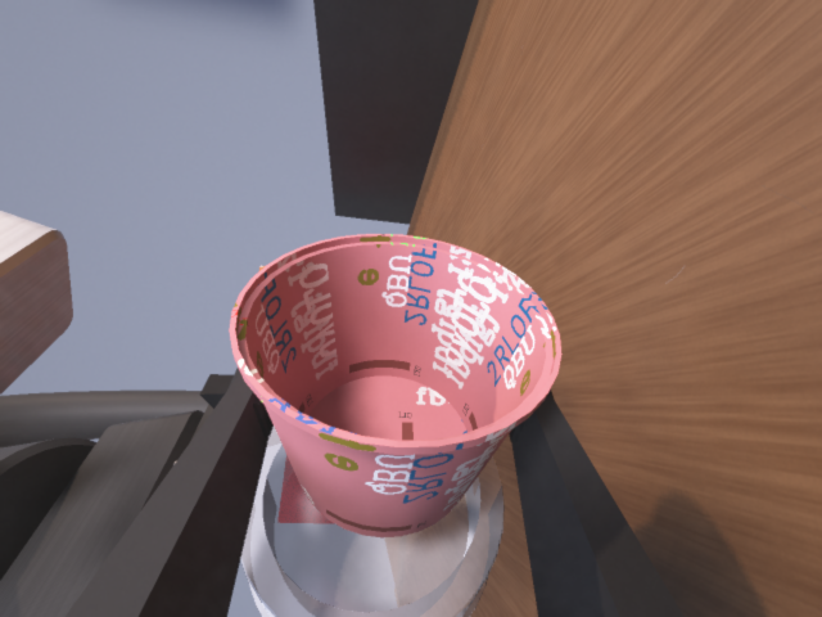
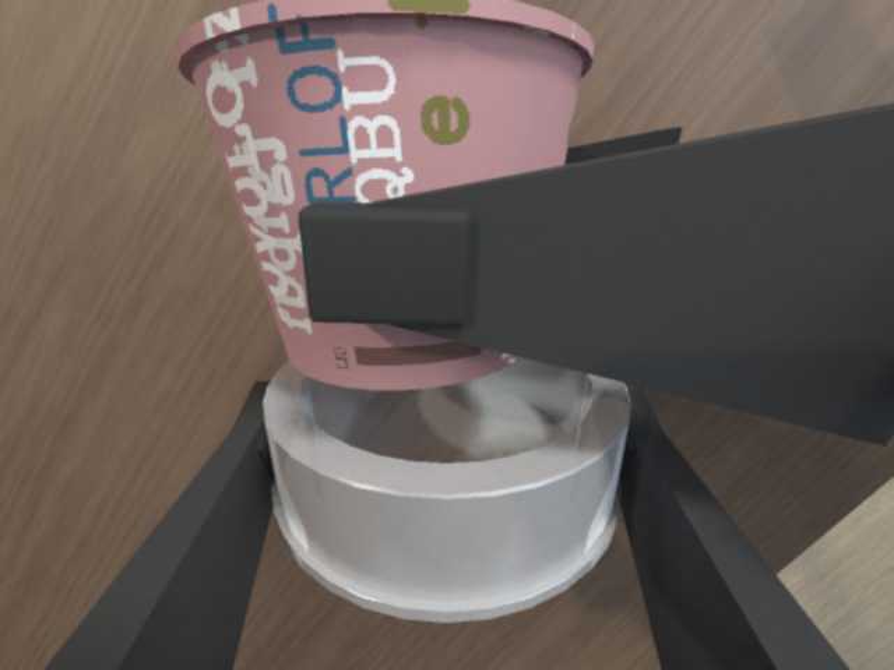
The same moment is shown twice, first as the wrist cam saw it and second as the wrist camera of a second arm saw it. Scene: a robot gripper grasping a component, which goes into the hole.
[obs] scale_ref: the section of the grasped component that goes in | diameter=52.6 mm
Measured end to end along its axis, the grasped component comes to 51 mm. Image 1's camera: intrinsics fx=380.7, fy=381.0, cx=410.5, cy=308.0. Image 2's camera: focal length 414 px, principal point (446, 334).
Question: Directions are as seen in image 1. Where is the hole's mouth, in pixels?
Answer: (374, 479)

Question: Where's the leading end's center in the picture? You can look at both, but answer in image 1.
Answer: (386, 441)

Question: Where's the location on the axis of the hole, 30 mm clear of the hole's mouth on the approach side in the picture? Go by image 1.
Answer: (376, 419)

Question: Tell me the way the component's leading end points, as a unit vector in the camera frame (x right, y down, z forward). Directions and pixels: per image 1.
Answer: [-0.10, 0.79, 0.60]

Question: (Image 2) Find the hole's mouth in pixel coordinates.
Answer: (447, 371)

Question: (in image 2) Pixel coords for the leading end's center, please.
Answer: (412, 334)

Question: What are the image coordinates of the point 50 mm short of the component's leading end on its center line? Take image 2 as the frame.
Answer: (394, 77)

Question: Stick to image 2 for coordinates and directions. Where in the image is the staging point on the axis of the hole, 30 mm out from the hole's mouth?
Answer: (447, 235)

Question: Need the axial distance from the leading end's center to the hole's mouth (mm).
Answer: 8 mm

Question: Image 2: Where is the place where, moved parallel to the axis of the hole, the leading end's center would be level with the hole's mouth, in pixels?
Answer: (413, 365)

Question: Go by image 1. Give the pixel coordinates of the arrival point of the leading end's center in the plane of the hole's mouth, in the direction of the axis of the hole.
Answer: (385, 455)

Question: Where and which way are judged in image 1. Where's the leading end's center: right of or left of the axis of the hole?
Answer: right

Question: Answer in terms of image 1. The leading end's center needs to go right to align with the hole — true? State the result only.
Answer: no

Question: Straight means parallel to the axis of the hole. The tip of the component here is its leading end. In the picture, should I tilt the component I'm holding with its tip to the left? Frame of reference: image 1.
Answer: No

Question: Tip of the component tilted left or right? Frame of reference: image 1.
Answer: Left

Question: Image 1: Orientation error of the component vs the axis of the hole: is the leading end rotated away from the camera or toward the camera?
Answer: toward

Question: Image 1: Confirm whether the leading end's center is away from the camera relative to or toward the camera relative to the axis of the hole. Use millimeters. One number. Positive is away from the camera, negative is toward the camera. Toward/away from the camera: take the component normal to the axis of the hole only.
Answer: 8

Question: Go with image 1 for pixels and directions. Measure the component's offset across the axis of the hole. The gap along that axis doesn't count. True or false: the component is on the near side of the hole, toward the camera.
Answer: False

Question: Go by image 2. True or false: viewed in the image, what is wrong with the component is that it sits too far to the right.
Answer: False

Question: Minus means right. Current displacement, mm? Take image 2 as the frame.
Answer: 8 mm
